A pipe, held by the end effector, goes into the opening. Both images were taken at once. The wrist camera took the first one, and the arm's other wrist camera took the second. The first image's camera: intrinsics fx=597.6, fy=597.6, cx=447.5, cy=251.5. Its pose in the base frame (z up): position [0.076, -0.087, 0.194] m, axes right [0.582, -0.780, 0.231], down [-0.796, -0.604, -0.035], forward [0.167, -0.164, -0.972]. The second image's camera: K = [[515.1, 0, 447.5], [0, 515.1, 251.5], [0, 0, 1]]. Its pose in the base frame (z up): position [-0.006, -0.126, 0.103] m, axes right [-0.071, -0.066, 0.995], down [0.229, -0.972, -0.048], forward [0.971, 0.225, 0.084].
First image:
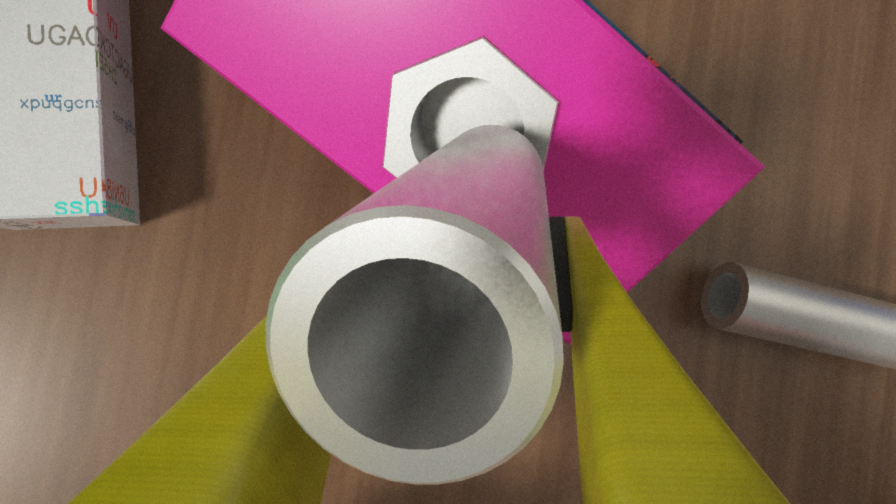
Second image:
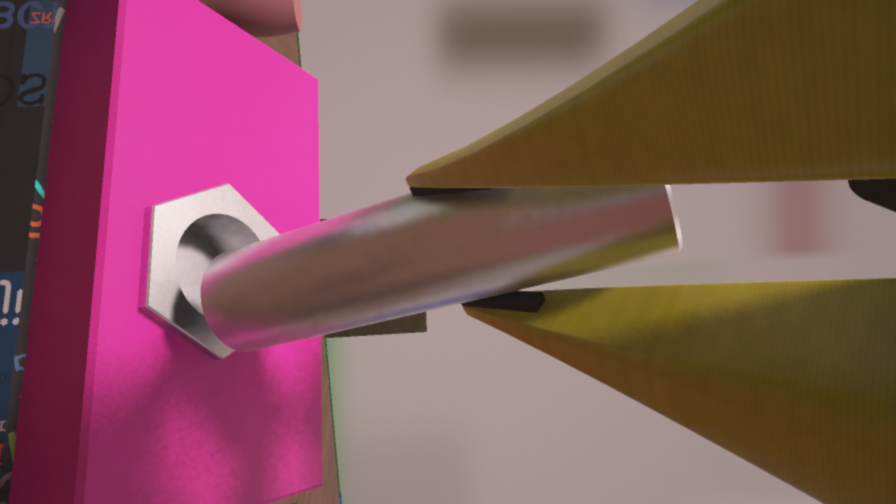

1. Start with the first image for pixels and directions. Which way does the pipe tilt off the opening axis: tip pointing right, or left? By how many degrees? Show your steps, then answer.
Tip at (490, 178)
50 mm back along its center line: (467, 228)
If it were straight, that would be at (472, 273)
The difference has a component of 6.2 px left
At about 6.66 px/mm, that's 6.2 / 6.66 = 0.9 mm
Its rear end leans asin(0.9 / 50) = 1° that way, so its tip points right
Answer: 1 deg right
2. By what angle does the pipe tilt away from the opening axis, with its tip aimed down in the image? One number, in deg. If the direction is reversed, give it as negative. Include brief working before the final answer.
Tip at (490, 178)
50 mm back along its center line: (467, 228)
If it were straight, that would be at (472, 273)
The difference has a component of 42.7 px up in the image
At about 6.11 px/mm, that's 42.7 / 6.11 = 7.0 mm
Its rear end leans asin(7.0 / 50) = 8° that way, so its tip points down in the image
Answer: +8
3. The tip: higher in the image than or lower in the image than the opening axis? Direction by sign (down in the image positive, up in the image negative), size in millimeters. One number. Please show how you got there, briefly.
Tip at (490, 178), opening at (466, 136)
Gap along the axis ≈ 8.5 mm
Pushed straight in, it lands at (492, 168)
Its miss has a component of 31.0 px down in the image
Scale that way ≈ 4.12 px/mm
Offset = 31.0 / 4.12 = 7.5 mm
Answer: +7.5
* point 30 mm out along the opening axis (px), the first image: (452, 171)
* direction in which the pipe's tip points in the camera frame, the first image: [0.14, -0.27, 0.95]
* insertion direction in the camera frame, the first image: [0.12, -0.40, 0.91]
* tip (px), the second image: (242, 300)
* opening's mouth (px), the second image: (226, 267)
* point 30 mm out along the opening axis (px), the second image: (318, 246)
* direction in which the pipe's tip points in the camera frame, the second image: [-0.91, 0.24, 0.34]
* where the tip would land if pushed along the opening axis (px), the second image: (218, 305)
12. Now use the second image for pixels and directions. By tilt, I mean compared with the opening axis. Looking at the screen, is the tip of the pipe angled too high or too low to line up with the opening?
Too low
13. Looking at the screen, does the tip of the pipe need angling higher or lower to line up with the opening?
Higher
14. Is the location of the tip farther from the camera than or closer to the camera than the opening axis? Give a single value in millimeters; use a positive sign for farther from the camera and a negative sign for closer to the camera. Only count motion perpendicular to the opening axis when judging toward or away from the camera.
-4.6
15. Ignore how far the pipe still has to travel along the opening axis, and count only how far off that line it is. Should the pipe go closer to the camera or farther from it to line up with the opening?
Farther
